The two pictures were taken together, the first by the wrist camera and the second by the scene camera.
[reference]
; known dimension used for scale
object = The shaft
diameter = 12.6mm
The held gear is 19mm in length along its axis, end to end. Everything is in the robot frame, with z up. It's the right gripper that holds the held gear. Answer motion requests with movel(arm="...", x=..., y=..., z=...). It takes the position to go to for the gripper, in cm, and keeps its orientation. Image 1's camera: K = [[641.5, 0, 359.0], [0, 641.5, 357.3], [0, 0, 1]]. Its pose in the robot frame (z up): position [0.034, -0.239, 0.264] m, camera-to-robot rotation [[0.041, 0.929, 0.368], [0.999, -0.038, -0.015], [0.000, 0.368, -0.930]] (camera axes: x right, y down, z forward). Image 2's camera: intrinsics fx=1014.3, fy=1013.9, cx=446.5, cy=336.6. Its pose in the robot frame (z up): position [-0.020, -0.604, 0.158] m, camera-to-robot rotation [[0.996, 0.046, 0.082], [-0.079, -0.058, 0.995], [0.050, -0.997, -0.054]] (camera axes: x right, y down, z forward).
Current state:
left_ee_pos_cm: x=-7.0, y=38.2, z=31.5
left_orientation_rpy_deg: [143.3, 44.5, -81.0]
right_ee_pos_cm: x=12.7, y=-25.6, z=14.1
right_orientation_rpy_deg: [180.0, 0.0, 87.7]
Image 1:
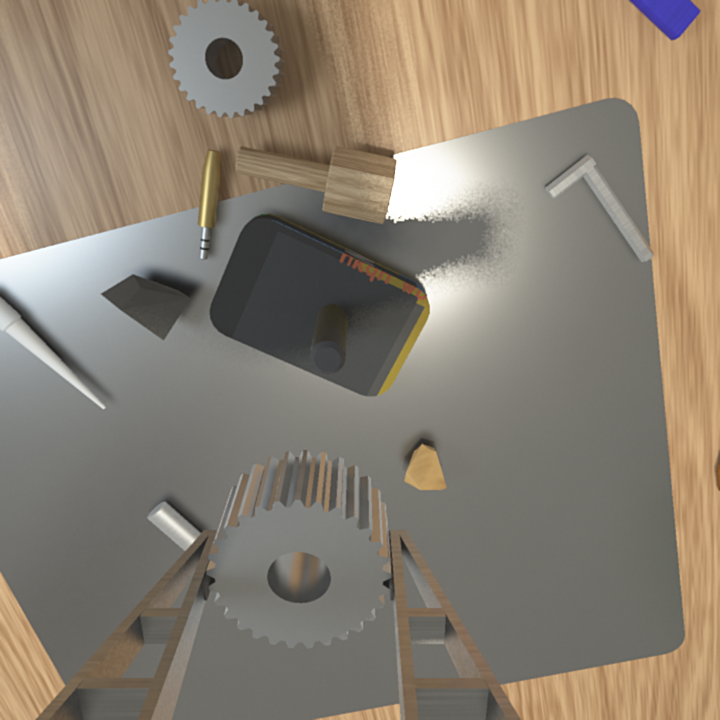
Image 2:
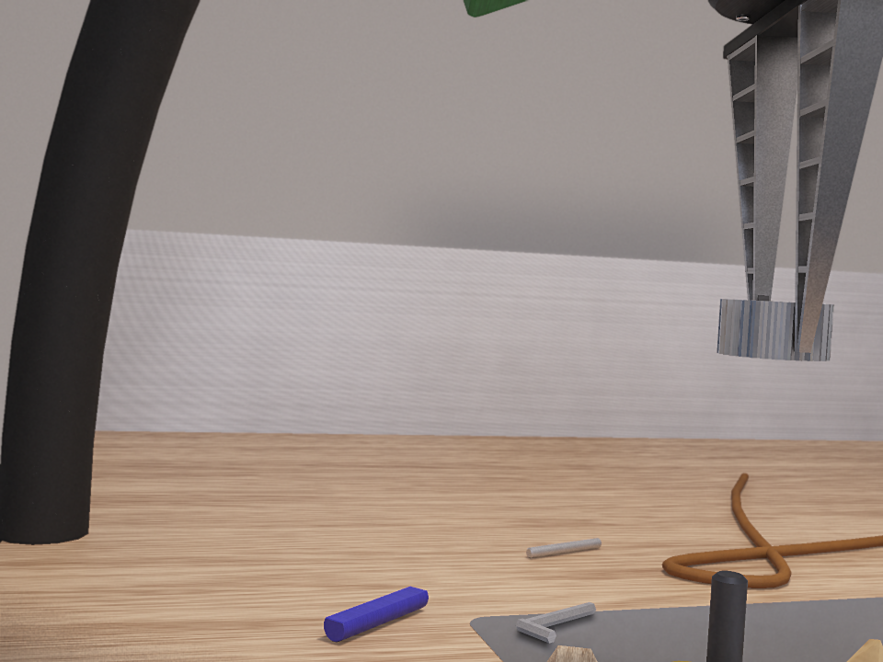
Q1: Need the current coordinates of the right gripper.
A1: x=12.7, y=-25.6, z=14.1
